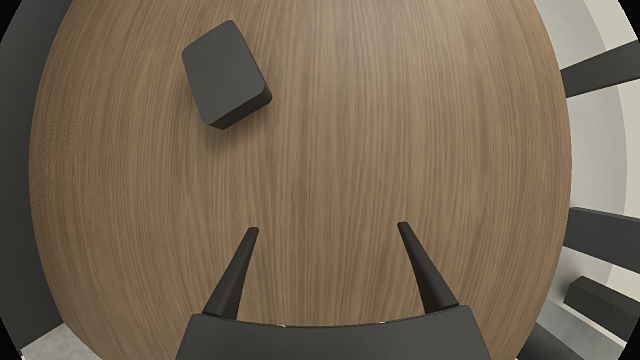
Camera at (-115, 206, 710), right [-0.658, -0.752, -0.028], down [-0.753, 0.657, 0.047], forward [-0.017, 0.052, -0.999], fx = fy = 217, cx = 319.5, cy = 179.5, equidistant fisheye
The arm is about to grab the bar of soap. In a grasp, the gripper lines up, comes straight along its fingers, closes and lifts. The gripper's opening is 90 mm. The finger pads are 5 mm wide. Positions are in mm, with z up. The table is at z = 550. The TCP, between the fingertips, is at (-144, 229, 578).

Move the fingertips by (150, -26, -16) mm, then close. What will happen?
It's held firmly, and lifts cleanly.
